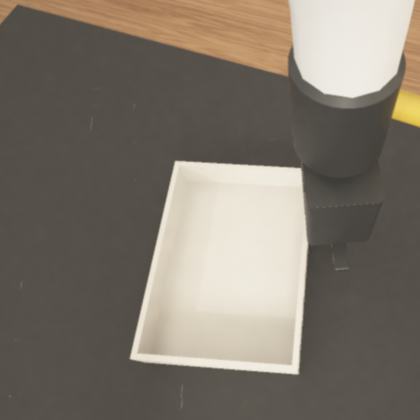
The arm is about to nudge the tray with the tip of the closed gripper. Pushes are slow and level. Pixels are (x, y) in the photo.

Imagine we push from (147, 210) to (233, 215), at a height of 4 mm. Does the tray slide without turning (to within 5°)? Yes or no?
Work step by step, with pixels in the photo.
In the photo, it goes mostly right.
The center of mass is at (234, 263).
The push's line passes above the center of mass.
Pushing right, above the center of mass, turns it clockwise.
Answer: No
